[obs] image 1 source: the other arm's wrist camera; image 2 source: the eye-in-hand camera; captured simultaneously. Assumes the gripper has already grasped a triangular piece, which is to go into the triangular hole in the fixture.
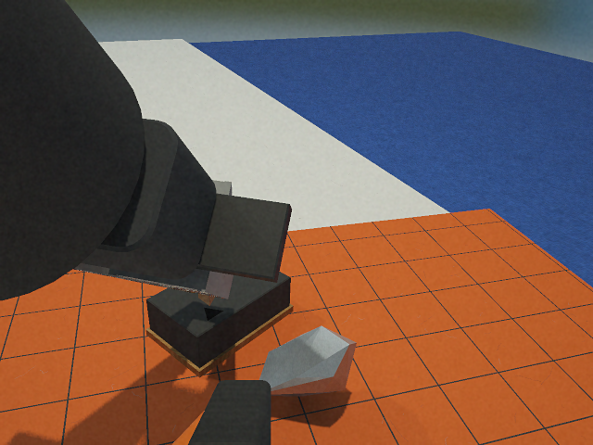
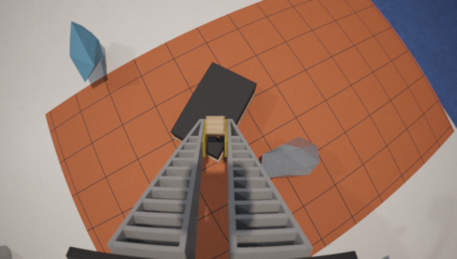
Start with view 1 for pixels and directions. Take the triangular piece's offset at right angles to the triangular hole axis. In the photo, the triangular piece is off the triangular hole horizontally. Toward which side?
The left side

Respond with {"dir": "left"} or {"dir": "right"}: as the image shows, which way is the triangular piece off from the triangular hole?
{"dir": "left"}

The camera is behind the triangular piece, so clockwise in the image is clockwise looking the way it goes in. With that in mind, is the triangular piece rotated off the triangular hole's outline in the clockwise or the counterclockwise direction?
It's rotated off in the counterclockwise direction.

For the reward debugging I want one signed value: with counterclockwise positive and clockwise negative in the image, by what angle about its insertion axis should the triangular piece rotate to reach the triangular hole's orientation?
-28°

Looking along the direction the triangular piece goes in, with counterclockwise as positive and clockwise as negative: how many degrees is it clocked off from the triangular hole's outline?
28°
